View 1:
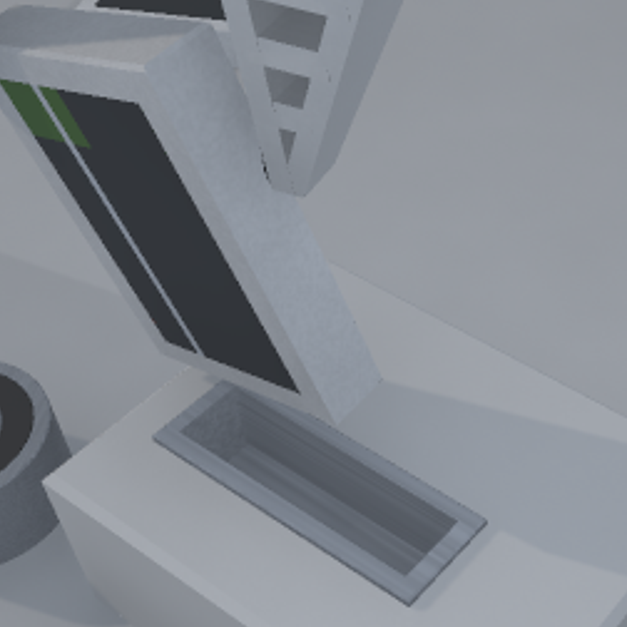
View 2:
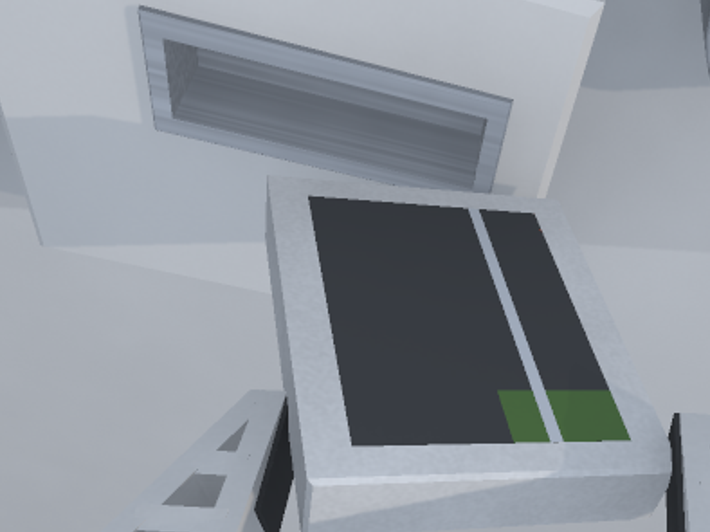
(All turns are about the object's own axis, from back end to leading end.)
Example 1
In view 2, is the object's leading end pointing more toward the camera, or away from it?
Away
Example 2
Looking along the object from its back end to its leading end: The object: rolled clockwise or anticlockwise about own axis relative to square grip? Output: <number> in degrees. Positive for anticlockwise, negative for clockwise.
-14
